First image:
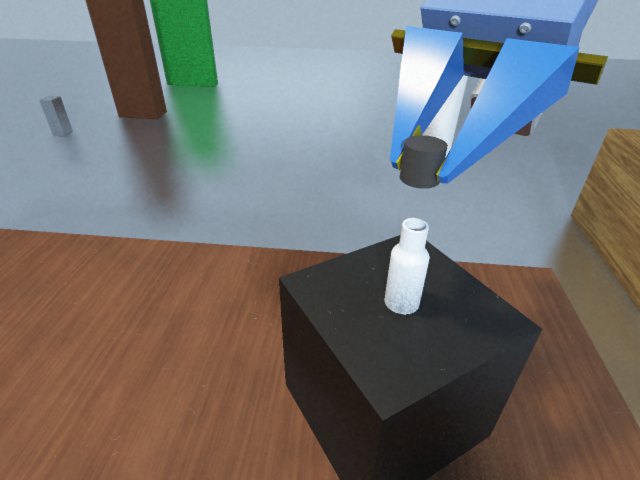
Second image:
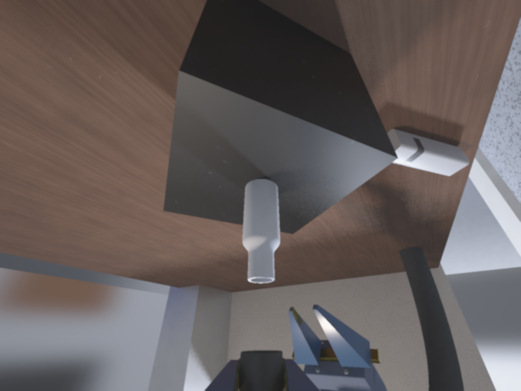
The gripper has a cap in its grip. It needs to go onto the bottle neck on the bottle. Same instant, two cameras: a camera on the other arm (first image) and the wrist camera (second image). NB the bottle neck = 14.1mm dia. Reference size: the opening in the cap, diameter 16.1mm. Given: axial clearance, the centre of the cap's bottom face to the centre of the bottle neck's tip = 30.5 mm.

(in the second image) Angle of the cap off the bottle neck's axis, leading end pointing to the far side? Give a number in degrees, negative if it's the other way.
0
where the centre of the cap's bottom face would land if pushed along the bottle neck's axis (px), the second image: (261, 282)
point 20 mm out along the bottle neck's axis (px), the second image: (260, 324)
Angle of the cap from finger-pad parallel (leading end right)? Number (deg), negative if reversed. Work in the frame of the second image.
0
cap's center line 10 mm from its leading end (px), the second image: (261, 378)
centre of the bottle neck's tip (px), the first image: (415, 224)
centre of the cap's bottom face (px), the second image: (261, 351)
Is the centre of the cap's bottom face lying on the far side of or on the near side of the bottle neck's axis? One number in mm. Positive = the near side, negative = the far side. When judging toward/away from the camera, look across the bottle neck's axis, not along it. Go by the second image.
-6
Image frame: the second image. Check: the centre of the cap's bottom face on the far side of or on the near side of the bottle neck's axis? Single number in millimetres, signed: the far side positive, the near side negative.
6
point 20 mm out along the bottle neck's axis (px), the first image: (421, 192)
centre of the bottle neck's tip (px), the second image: (261, 280)
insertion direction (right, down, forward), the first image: [-0.01, 0.81, 0.59]
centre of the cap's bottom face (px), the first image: (419, 179)
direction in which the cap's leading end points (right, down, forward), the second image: [-0.01, -0.84, 0.54]
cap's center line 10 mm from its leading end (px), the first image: (423, 160)
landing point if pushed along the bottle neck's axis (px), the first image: (410, 230)
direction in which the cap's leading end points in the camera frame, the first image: [-0.01, 0.81, 0.59]
